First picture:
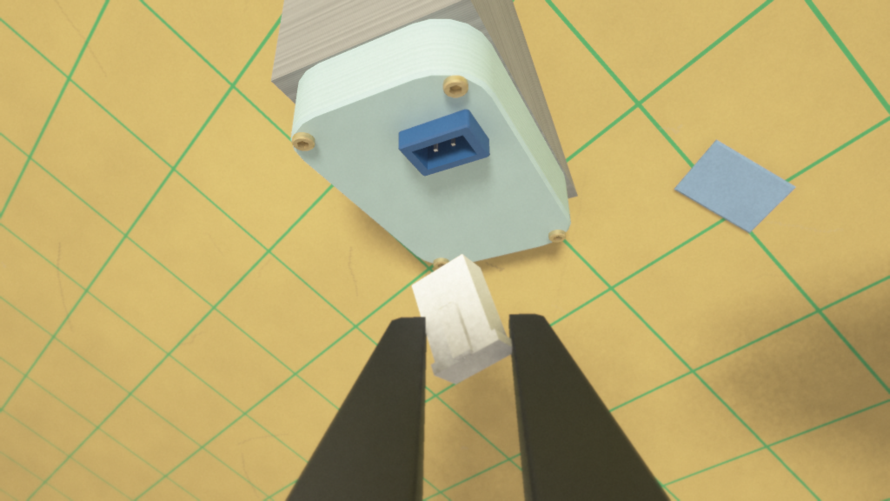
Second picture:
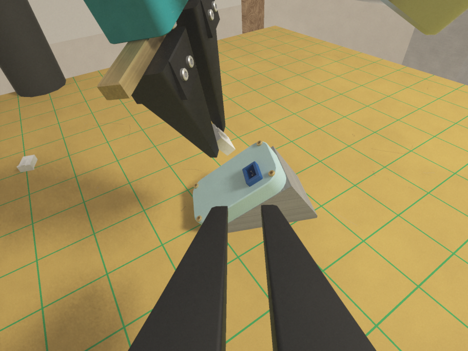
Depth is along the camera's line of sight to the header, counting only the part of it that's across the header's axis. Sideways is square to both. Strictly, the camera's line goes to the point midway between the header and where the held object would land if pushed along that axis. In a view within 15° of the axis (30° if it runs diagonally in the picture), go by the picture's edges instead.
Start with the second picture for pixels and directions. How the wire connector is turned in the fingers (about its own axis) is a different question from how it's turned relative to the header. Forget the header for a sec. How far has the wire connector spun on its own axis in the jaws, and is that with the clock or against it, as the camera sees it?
30 degrees against the clock

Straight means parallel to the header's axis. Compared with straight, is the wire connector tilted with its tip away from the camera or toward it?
It's tilted with its tip away from the camera.

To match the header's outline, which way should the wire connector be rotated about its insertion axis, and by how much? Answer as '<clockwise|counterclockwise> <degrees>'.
clockwise 5

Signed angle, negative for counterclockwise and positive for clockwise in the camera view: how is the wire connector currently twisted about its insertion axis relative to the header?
-5°

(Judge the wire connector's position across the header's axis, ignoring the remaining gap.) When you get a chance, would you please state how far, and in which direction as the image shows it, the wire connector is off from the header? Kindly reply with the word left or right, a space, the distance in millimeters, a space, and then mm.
right 1 mm

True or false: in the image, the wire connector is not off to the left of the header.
True

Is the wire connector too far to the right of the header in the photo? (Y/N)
Y

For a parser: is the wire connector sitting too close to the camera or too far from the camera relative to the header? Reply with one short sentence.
It is too close to the camera.

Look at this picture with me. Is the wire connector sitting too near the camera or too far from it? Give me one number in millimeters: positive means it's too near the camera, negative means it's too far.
+1 mm
